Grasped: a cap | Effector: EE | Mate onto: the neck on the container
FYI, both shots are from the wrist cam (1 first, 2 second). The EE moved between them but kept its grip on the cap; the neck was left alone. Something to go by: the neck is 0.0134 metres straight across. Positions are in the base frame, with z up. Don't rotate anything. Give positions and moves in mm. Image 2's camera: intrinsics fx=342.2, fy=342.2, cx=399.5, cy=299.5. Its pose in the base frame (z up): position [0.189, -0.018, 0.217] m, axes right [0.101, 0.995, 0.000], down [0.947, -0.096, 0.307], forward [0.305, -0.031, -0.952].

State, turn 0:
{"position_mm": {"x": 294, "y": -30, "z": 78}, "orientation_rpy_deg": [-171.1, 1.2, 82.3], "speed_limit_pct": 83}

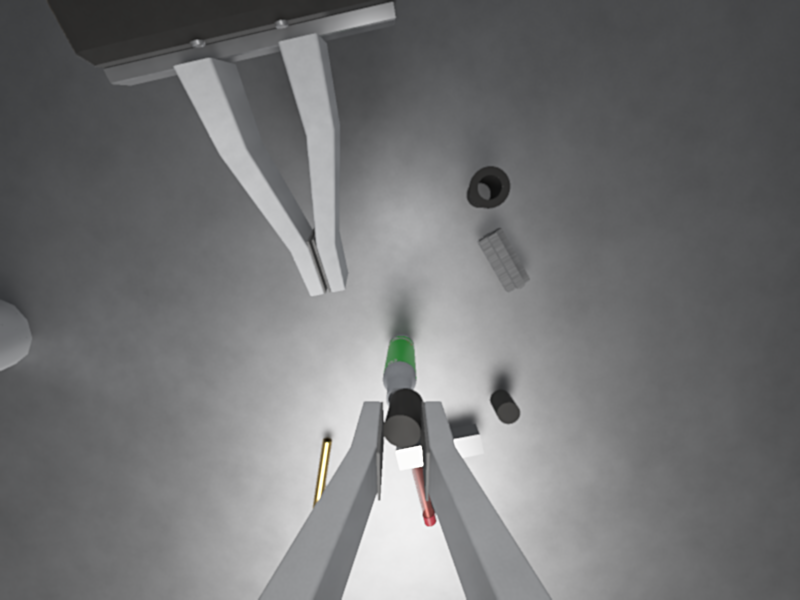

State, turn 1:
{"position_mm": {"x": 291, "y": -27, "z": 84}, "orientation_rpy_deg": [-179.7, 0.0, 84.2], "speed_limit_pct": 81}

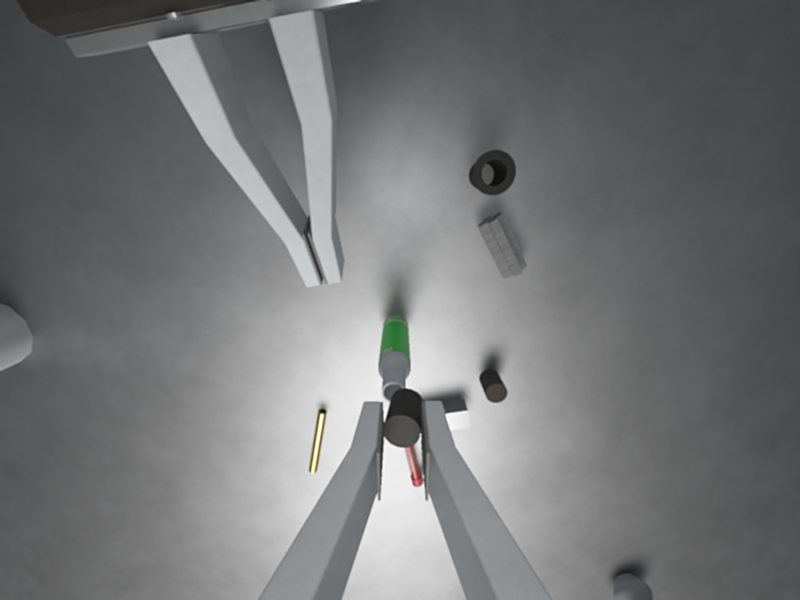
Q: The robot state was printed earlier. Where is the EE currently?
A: {"x": 291, "y": -27, "z": 84}
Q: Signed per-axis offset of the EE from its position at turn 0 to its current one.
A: {"x": -3, "y": 3, "z": 6}
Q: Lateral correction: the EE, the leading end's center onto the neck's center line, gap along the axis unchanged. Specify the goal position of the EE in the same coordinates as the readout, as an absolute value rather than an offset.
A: {"x": 291, "y": -34, "z": 84}
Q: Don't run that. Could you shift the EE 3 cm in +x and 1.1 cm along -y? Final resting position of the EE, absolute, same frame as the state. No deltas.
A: {"x": 321, "y": -38, "z": 84}
